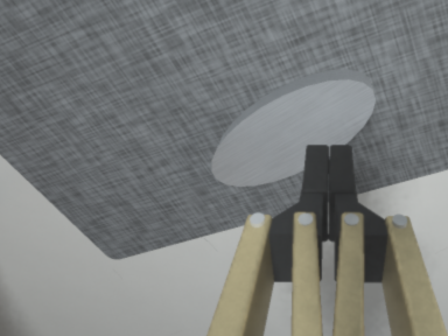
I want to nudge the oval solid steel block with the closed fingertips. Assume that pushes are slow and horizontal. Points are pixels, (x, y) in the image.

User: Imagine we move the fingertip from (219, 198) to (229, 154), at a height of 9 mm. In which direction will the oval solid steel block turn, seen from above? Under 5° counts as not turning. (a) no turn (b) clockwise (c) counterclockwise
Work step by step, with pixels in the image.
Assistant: In the image, it goes mostly up.
The center of mass is at (289, 131).
The push's line passes left of the center of mass.
Pushing up, left of the center of mass, turns it clockwise.
Answer: b
